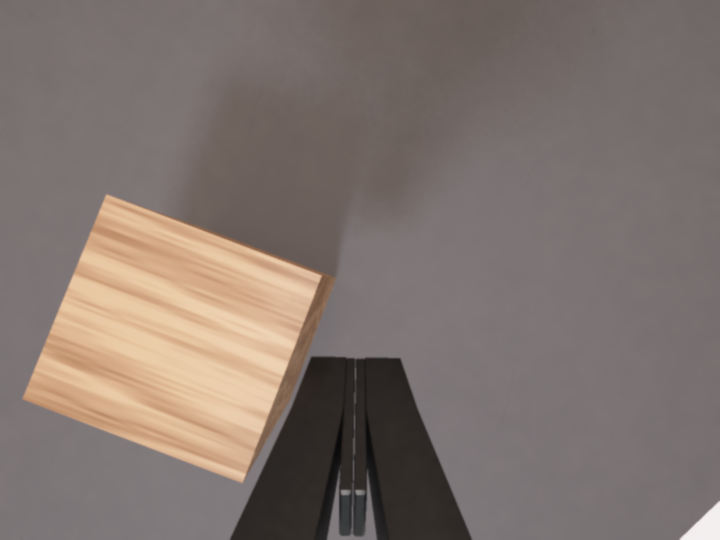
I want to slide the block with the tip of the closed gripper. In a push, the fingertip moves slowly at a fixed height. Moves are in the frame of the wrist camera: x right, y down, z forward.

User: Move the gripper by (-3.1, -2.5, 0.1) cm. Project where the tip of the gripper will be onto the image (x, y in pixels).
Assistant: (243, 286)

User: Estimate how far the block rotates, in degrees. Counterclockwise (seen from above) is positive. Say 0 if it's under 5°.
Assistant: 26

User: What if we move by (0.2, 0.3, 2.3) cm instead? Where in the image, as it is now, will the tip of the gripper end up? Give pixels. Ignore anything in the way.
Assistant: (361, 361)

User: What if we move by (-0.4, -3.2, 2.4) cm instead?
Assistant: (345, 262)

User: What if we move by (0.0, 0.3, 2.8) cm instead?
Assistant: (356, 358)
